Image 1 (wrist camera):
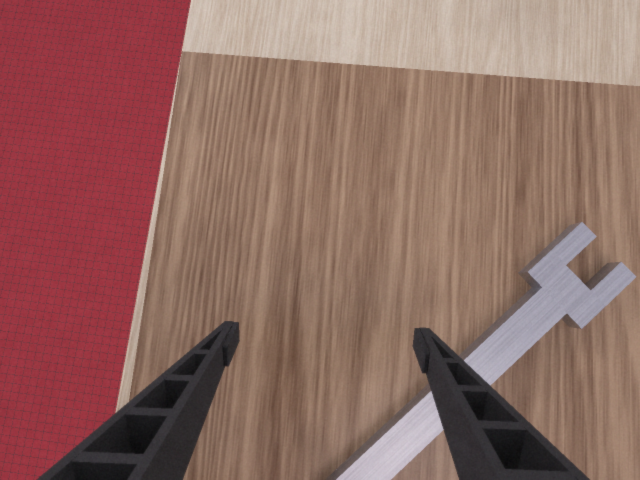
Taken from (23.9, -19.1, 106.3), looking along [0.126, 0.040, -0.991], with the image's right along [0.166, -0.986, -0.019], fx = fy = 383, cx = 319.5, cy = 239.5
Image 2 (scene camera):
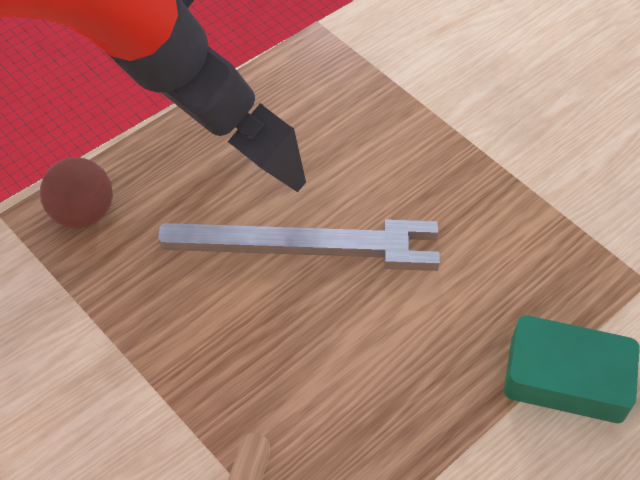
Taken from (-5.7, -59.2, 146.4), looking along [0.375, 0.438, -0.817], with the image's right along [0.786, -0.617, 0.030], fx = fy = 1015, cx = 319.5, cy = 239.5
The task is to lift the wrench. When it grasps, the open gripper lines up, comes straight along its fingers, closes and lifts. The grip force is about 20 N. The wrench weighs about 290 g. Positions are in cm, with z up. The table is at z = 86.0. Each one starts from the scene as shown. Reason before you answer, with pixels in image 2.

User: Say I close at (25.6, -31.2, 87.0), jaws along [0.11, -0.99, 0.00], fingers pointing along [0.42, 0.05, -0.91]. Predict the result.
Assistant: Open fingertips: (358, 214) and (438, 279)
Their height above the table: 1.0 cm
Way in: clear.
The fingers overlap it by 0.2 cm from their tips.
They meet a corner or a slope.
That's too steep for friction to hold.
Answer: It slips out of the fingers as they lift.

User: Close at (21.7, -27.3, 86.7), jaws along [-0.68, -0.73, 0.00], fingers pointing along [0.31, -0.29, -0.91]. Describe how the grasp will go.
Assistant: Open fingertips: (316, 285) and (325, 197)
Their height above the table: 0.7 cm
Way in: clear.
The fingers overlap it by 0.5 cm from their tips.
Width at the pads: 1.6 cm
Once gripped, the pads press on it head-on.
Weight: about 290 g
Center of mass: (311, 241)
The pads can hold that.
Answer: It's held firmly, and lifts cleanly.
